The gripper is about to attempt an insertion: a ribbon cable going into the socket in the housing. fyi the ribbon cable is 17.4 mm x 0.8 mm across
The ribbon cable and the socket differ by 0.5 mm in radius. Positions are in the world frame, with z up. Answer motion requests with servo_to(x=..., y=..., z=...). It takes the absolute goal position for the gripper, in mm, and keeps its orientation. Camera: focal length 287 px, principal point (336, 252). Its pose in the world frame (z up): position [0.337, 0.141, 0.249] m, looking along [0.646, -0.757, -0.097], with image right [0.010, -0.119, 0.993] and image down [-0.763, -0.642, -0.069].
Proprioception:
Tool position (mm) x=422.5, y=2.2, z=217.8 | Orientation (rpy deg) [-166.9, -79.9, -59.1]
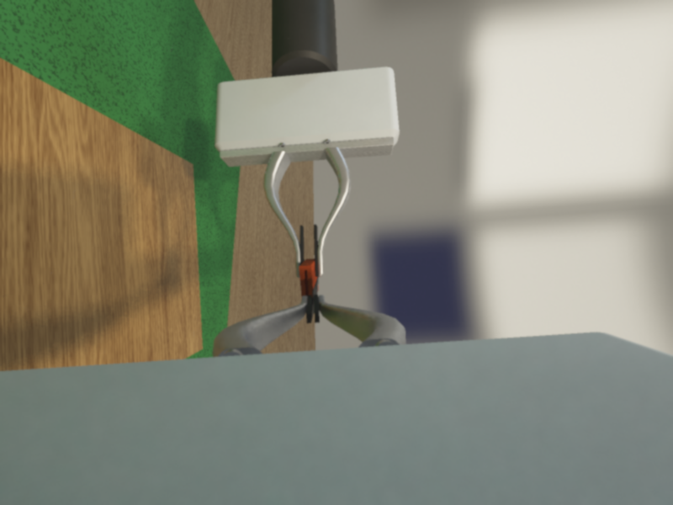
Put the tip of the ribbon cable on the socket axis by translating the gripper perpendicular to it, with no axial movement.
servo_to(x=425.1, y=5.5, z=210.9)
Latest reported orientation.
[-166.9, -79.9, -59.1]
